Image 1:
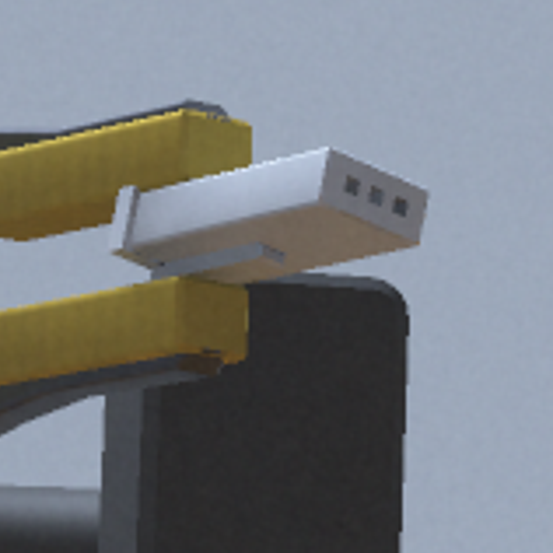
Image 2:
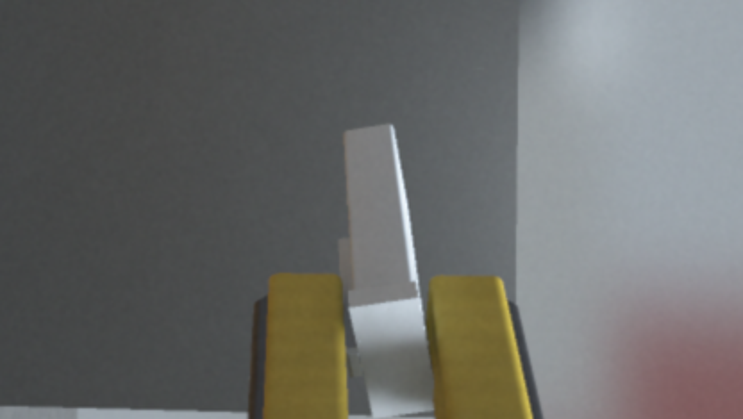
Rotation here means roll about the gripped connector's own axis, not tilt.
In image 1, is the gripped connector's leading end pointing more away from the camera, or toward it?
toward
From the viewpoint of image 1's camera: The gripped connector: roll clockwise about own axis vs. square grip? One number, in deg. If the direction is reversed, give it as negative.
12
